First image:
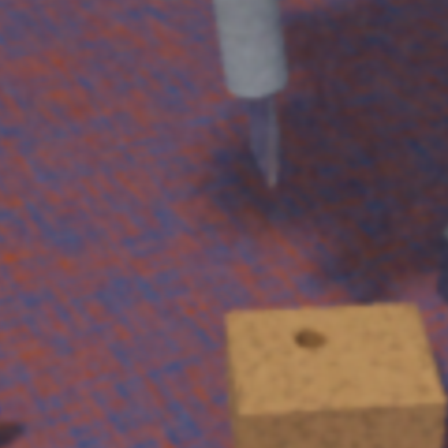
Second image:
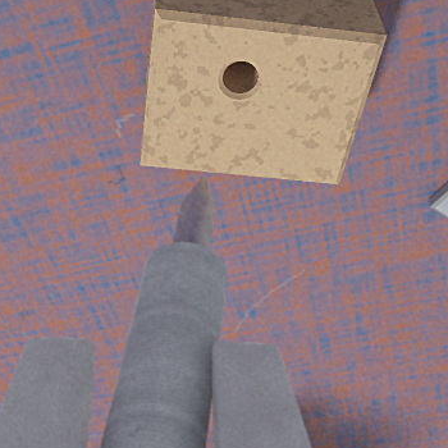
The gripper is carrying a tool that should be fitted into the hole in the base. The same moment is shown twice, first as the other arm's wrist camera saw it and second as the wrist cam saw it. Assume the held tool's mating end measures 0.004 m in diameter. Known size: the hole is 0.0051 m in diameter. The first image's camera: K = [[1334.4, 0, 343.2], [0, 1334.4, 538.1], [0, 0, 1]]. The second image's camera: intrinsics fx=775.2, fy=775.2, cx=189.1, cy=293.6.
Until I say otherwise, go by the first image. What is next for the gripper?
Swing the tool's tail end 7 degrees to the right, pivoting on its tip. Move the tool 6.3 mm to the right and 0.7 mm toward the viewer. Then slide it straight in.
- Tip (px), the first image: (272, 187)
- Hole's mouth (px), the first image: (310, 336)
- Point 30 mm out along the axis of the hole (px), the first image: (316, 169)
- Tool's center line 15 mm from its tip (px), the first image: (258, 93)
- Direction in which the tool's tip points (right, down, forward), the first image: [0.09, 0.69, 0.72]
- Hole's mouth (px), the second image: (240, 79)
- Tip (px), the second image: (203, 178)
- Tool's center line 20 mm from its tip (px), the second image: (181, 296)
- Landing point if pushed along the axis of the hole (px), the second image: (199, 65)
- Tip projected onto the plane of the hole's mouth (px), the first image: (271, 333)
